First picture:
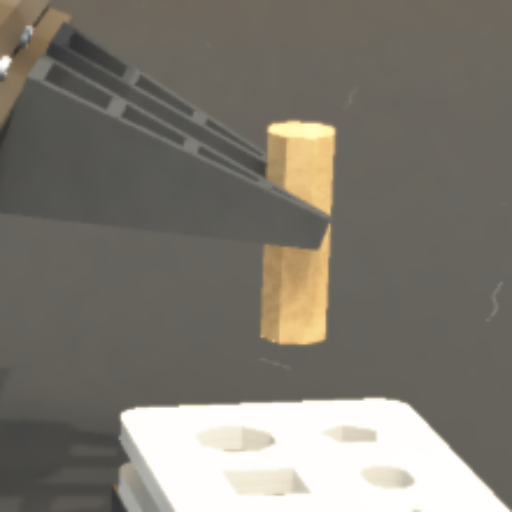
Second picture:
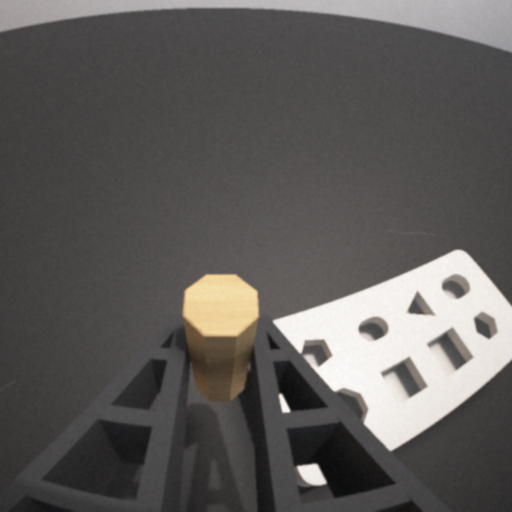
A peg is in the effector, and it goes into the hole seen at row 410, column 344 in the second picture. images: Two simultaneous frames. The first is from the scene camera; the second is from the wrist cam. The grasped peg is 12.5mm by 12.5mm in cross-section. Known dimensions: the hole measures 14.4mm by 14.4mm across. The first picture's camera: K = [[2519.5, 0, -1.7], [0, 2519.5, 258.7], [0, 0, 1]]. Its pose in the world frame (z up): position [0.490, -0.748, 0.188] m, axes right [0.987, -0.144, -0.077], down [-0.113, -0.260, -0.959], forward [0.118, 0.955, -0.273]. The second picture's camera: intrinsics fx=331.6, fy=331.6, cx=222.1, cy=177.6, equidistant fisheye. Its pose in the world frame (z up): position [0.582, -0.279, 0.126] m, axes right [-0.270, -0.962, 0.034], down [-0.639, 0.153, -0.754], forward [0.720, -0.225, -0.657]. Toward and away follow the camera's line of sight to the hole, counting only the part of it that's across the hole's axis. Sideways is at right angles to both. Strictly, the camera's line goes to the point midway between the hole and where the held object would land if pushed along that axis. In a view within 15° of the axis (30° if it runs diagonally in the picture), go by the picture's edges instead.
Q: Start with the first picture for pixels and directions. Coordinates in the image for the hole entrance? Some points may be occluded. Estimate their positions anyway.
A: x=235, y=438
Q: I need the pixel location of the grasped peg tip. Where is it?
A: x=292, y=335
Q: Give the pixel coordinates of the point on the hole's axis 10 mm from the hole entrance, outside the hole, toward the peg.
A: x=237, y=387
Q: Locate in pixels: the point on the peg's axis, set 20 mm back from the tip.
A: x=297, y=237
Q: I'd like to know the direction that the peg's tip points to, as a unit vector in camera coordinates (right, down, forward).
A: [-0.01, 0.97, 0.26]
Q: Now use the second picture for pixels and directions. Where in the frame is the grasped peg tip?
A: x=219, y=380
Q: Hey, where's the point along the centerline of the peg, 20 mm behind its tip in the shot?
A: x=220, y=352
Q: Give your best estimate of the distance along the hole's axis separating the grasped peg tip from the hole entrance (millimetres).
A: 9.3
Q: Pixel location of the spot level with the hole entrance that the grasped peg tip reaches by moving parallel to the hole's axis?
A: x=219, y=390
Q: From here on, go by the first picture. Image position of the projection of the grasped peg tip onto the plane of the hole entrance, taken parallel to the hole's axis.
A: x=291, y=380
